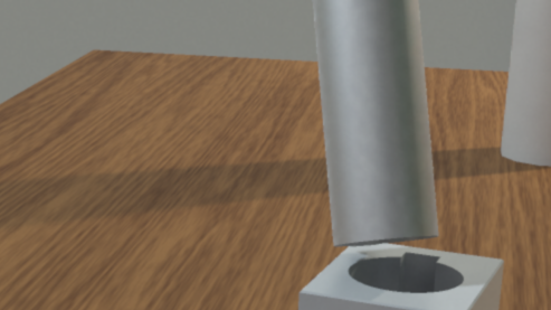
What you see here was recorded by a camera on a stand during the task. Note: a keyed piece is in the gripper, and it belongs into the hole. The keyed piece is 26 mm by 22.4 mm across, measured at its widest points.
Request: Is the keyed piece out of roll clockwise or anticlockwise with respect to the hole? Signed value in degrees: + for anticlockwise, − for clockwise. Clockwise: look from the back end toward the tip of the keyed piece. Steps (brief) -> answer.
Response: Across its tip, its midline runs from [336, 245] to [434, 237]
Matched to the hole, that would run from [336, 246] to [436, 235]
So it's rolled about 36° anticlockwise
Final answer: 36
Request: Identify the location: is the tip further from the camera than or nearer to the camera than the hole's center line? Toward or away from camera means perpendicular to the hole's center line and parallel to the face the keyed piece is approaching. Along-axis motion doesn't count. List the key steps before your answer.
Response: Tip at [385, 241], hole at [405, 274]
Gap along the axis ≈ 6.5 mm
Pushed straight in, it lands at [383, 269]
Its miss has a component of 3.0 px further from the camera
Scale that way ≈ 1.42 px/mm
Offset = 3.0 / 1.42 = 2.1 mm
Final answer: Further
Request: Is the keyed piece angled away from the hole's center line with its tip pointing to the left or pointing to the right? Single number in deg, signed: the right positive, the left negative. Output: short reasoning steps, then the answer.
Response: Tip at [385, 241]
50 mm back along its center line: [366, 10]
If it were straight, that would be at [405, 5]
The difference has a component of 40.3 px to the left
At about 4.85 px/mm, that's 40.3 / 4.85 = 8.3 mm
Its back end leans asin(8.3 / 50) = 10° that way, so its tip points to the right
Final answer: 10
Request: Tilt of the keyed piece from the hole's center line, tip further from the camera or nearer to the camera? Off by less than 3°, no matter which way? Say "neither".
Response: Nearer
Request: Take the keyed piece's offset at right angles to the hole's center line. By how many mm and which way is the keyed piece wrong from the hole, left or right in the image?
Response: 4.8 mm left
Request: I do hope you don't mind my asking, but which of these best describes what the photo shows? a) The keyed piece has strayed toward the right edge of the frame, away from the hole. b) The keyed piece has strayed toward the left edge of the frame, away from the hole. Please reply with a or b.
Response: b
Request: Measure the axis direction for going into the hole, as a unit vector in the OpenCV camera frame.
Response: [-0.01, 0.94, 0.35]
